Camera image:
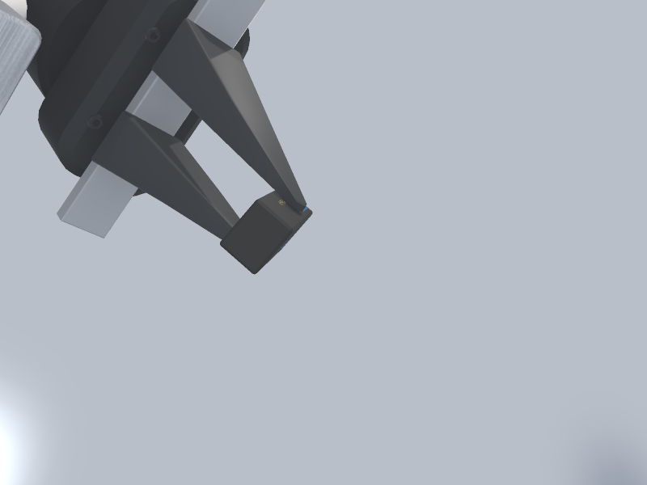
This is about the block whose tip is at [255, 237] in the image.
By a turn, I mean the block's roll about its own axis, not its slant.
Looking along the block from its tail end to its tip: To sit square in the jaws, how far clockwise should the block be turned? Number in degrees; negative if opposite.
+5
